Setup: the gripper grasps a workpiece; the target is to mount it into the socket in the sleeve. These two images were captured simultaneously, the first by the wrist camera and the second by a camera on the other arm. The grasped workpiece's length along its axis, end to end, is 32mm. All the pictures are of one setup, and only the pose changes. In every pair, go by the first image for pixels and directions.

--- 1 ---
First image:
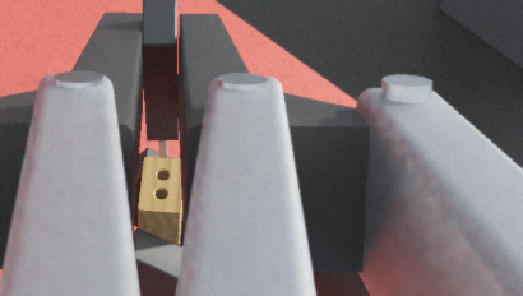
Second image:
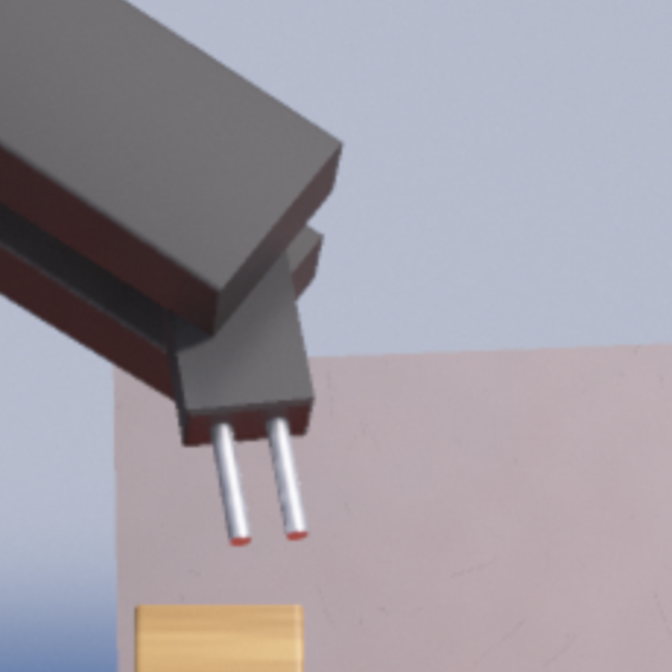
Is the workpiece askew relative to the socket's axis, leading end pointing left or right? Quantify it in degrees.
1 degree right

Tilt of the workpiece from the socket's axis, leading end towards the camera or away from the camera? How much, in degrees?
9 degrees away

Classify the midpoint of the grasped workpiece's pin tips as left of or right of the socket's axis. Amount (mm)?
0.1 mm right
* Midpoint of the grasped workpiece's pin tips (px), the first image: (163,144)
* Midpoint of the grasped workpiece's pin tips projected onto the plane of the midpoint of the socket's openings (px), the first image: (163,168)

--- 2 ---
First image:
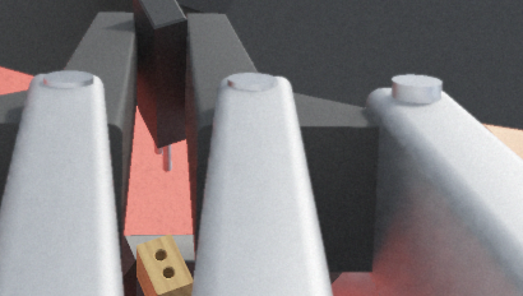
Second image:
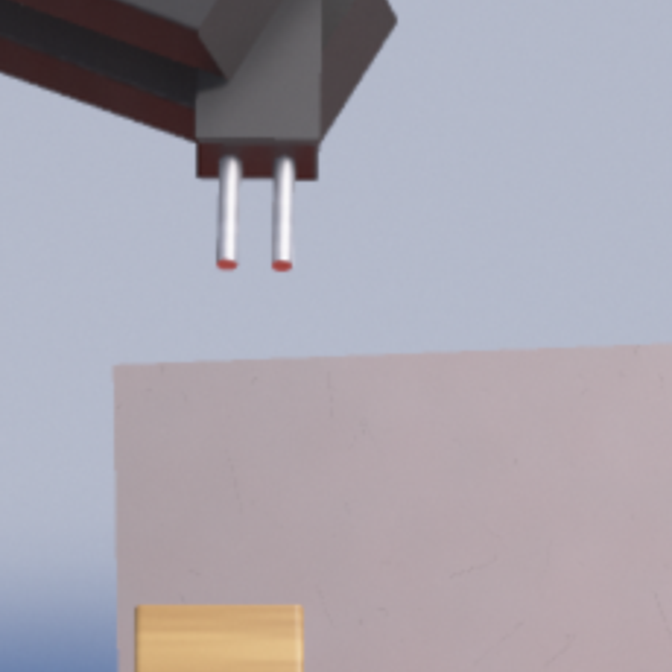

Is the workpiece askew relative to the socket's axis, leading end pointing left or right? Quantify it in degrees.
1 degree right

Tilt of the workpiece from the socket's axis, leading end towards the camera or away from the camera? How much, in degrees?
1 degree towards

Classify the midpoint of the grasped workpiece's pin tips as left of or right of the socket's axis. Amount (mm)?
0.5 mm left
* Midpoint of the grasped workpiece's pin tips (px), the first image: (163,159)
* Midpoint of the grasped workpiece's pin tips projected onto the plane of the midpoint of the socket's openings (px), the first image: (161,251)

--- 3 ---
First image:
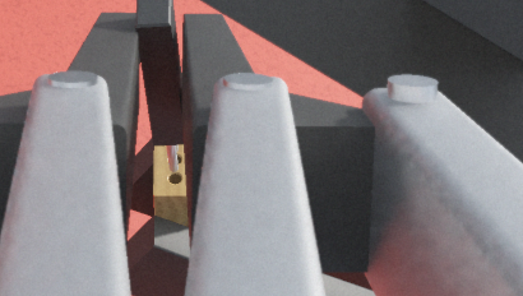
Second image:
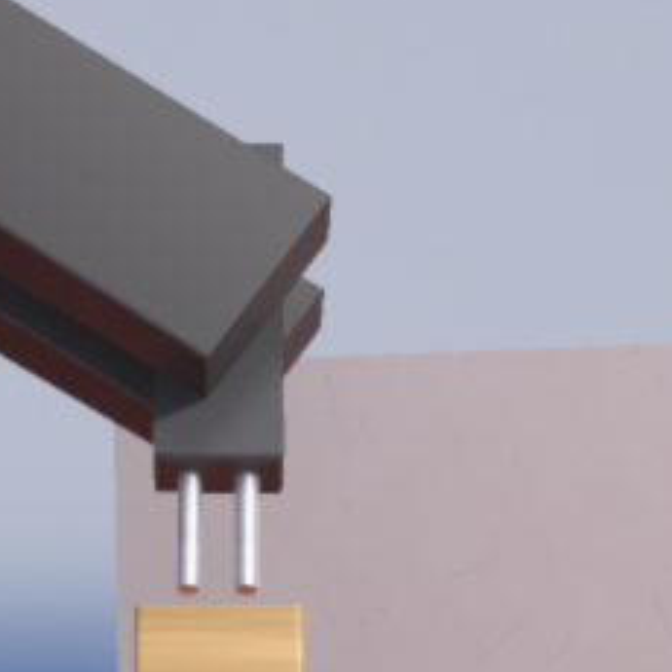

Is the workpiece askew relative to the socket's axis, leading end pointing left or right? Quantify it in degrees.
3 degrees right

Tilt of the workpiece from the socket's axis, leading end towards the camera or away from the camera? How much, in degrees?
1 degree towards

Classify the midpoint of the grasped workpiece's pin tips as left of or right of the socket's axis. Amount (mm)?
0.1 mm left
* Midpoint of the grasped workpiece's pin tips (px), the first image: (173,158)
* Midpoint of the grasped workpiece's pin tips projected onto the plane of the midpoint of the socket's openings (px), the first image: (174,169)

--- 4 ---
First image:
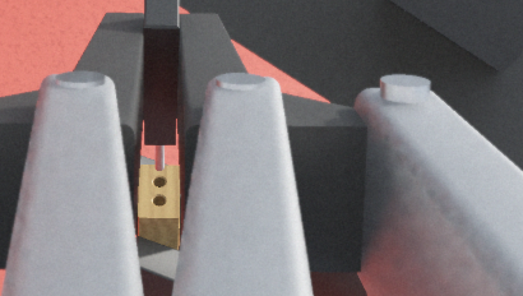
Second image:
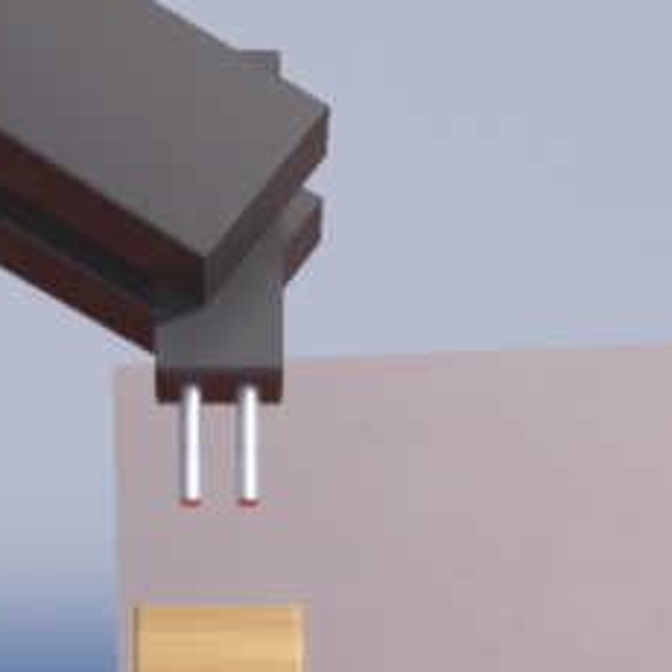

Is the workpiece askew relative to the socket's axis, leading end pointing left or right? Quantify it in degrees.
0 degrees

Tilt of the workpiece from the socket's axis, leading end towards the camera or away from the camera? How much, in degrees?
0 degrees

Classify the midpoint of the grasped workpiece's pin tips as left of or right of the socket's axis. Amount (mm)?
0.0 mm
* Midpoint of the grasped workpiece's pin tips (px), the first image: (159,157)
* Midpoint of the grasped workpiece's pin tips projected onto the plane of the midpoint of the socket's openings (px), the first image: (159,190)
